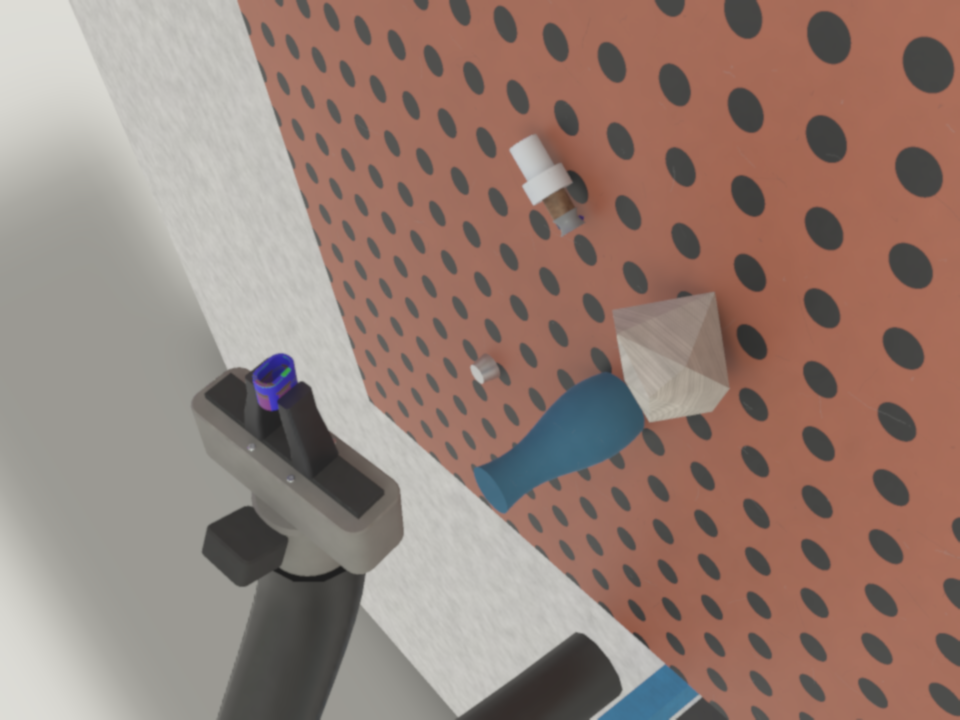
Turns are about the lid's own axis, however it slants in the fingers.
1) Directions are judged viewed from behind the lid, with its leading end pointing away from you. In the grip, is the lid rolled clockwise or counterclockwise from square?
Clockwise
